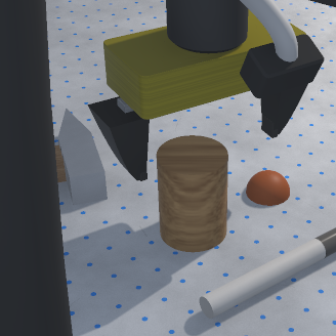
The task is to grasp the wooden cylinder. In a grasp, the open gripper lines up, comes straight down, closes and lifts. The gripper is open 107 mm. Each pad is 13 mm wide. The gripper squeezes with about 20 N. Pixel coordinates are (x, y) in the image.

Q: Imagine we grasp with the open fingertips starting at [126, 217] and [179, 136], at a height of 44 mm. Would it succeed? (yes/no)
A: no
